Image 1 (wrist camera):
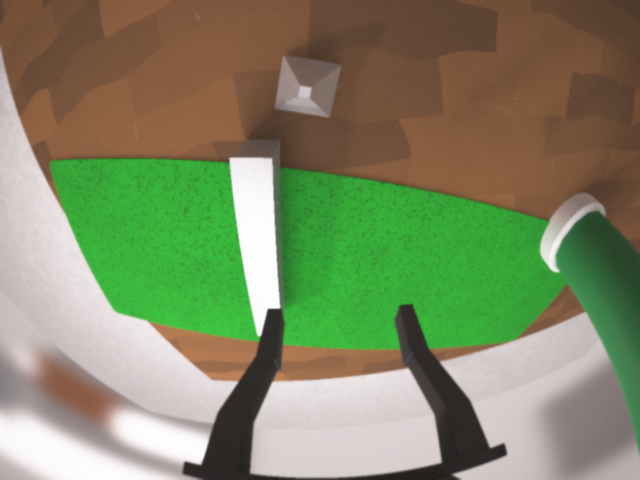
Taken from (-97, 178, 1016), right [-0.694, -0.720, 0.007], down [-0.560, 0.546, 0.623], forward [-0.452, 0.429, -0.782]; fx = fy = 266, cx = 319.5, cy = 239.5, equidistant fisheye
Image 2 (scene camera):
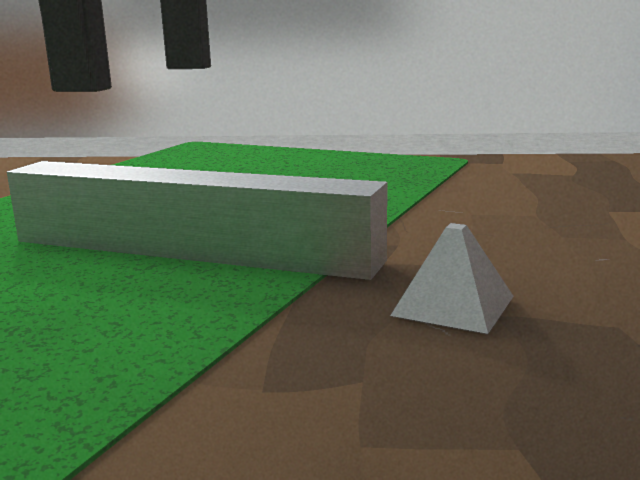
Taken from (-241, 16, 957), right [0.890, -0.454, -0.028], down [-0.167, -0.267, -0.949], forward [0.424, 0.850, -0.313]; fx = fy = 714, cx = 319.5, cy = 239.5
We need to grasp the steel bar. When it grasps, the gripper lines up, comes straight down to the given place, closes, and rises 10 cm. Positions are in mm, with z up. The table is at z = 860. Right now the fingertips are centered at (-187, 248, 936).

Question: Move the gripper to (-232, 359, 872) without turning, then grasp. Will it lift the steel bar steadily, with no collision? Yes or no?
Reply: No

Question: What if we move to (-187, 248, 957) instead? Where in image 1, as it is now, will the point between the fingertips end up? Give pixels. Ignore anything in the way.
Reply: (343, 350)
